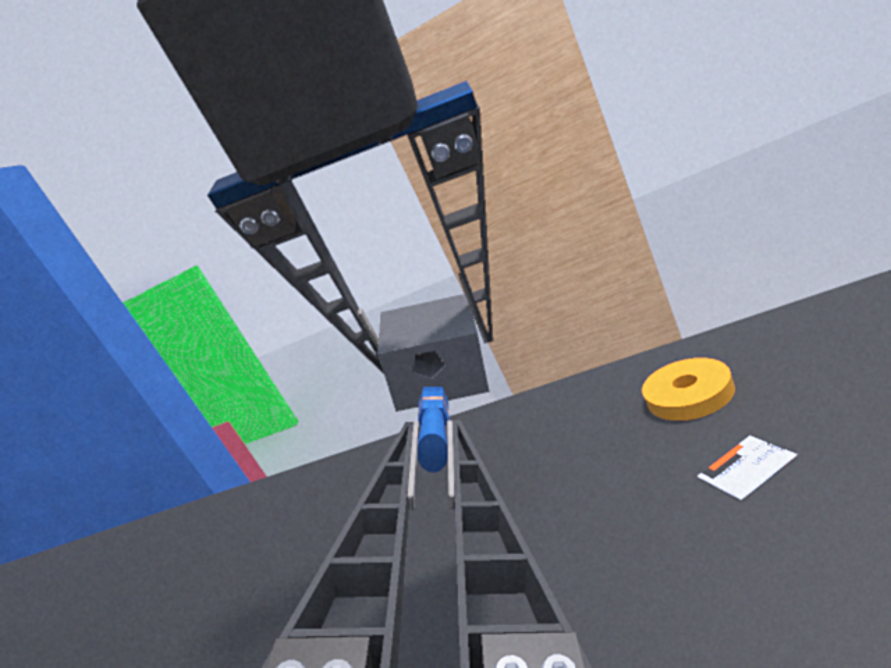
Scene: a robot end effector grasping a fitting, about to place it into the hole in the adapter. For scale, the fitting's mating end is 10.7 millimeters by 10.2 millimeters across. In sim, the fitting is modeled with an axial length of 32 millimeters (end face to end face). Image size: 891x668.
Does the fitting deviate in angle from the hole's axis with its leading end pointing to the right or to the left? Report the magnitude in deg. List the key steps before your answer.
Leading end at (433, 397)
30 mm back along its center line: (432, 449)
If it were straight, that would be at (438, 453)
The difference has a component of 5.6 px to the left
At about 3.27 px/mm, that's 5.6 / 3.27 = 1.7 mm
Its tail end leans asin(1.7 / 30) = 3° that way, so its leading end points to the right
=> right, 3°

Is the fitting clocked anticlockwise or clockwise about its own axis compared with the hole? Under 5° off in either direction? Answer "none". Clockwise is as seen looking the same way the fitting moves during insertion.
clockwise

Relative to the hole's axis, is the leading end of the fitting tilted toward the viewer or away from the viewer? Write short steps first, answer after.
If it were straight, the fitting would be seen about 35° from end-on
It's seen about 32° from end-on
Its tail end leans 35 - 32 = 3° toward the viewer, so its leading end points away from the viewer
=> away
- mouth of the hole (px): (427, 364)
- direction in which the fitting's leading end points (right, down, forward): [-0.01, -0.42, 0.91]
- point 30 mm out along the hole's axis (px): (431, 410)
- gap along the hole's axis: 22.6 mm
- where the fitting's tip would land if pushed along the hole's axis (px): (430, 364)
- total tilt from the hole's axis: 5°
